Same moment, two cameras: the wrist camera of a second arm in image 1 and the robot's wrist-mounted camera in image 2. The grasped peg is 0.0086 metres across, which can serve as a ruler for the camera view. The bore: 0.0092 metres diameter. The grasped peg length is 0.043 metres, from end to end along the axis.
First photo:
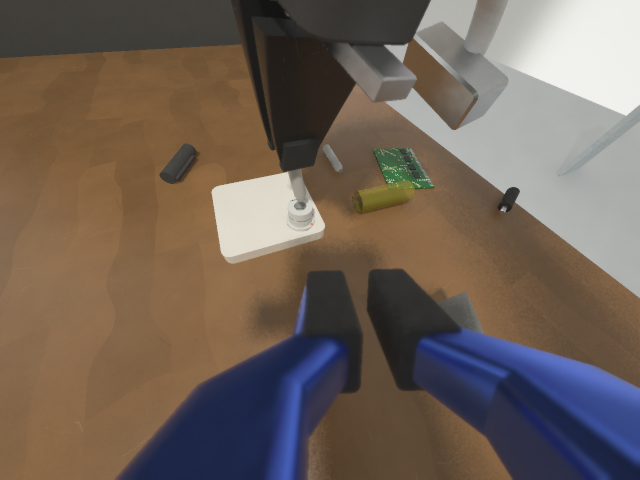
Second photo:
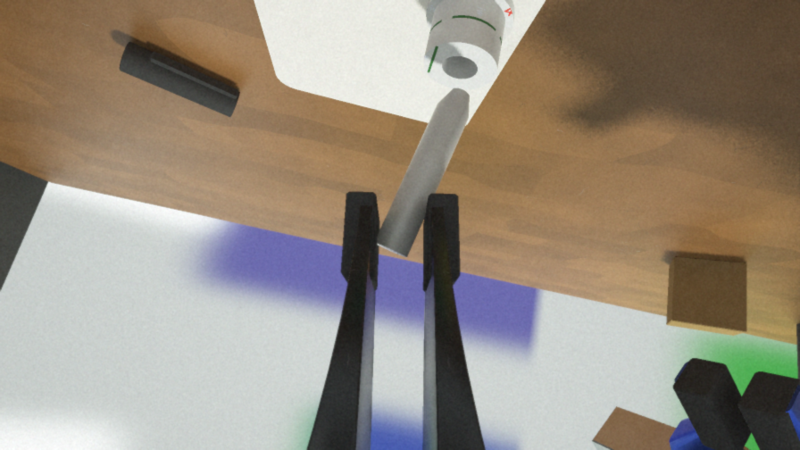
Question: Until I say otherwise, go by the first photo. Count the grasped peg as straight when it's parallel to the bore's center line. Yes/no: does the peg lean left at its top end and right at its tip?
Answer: yes

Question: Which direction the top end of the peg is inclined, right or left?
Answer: It is inclined to the left.

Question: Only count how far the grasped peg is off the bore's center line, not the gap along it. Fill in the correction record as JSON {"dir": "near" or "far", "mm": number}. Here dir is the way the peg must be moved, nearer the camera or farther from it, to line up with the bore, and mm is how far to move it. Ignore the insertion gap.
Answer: {"dir": "far", "mm": 1.1}

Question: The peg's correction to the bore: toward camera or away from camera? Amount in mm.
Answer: Away from camera, 1.1 mm.

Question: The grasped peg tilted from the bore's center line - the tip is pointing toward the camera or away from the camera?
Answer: toward

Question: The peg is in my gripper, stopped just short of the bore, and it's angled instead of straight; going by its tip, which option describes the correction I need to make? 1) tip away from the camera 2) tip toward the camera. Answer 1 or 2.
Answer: 1
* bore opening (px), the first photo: (300, 206)
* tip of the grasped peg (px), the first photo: (301, 199)
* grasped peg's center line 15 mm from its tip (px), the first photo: (297, 181)
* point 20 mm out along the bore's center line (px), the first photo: (299, 185)
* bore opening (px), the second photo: (459, 68)
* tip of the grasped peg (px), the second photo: (460, 93)
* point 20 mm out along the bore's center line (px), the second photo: (445, 138)
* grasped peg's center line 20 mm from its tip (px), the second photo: (428, 165)
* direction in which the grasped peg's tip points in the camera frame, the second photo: [0.41, -0.91, 0.12]
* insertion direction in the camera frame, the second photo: [0.20, -0.95, 0.24]
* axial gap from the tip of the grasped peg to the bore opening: 7.4 mm
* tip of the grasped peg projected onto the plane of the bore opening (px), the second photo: (465, 68)
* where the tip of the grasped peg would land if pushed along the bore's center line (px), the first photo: (301, 207)
